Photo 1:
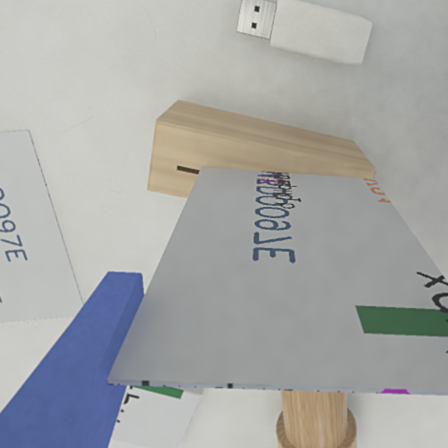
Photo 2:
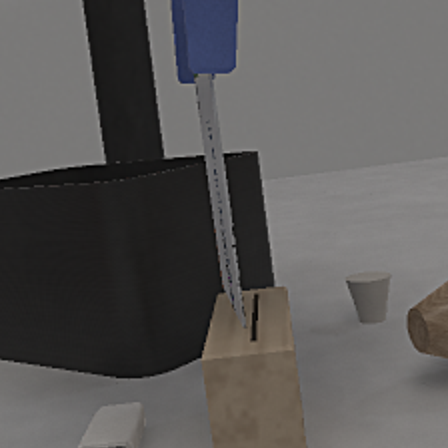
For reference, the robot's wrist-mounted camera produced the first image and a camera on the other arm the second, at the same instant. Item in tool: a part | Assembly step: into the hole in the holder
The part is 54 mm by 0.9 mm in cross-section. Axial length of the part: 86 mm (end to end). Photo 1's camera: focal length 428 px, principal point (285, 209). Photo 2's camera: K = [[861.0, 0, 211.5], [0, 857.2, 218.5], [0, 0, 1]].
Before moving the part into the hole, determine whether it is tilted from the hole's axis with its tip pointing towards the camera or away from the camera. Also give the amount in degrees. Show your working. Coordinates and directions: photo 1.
Tip at (289, 174)
50 mm back along its center line: (302, 252)
If it were straight, that would be at (304, 252)
The difference has a component of 0.6 px towards the camera
At about 4.28 px/mm, that's 0.6 / 4.28 = 0.1 mm
Its tail end leans asin(0.1 / 50) = 0° that way
So: 0 degrees
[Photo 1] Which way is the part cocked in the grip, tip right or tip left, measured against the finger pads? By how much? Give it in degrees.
right, 1 degree
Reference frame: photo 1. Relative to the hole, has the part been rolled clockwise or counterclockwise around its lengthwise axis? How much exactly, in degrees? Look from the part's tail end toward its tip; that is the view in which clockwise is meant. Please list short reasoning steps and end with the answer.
Across its tip, its midline runs from (206, 168) to (369, 179)
Matched to the hole, that would run from (207, 156) to (367, 191)
So it's rolled about 9° counterclockwise
So: counterclockwise, 9 degrees
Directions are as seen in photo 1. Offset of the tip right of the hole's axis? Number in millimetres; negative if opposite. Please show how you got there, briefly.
Tip at (289, 174), hole at (263, 185)
Gap along the axis ≈ 1.8 mm
Pushed straight in, it lands at (288, 172)
Its miss has a component of 26.9 px right
Scale that way ≈ 3.16 px/mm
Offset = 26.9 / 3.16 = 8.5 mm
So: 8.5
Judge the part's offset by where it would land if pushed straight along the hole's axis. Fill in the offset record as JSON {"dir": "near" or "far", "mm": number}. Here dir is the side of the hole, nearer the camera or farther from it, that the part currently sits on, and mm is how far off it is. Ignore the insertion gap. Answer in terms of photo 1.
{"dir": "near", "mm": 3.7}
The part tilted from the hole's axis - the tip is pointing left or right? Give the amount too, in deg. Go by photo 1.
0 degrees
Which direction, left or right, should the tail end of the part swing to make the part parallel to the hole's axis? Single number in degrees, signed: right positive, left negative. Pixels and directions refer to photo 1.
0
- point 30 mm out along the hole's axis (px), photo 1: (263, 226)
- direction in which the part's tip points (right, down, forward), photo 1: [-0.05, -0.40, 0.92]
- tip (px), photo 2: (233, 305)
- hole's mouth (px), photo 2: (255, 314)
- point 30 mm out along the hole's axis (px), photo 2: (241, 212)
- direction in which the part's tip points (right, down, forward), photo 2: [0.14, 0.98, 0.14]
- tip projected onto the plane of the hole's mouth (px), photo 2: (234, 311)
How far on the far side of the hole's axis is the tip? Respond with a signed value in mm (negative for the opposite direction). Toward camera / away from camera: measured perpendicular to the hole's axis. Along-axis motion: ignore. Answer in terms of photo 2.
7.3
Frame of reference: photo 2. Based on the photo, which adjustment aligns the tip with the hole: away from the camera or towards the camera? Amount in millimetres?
towards, 7.3 mm
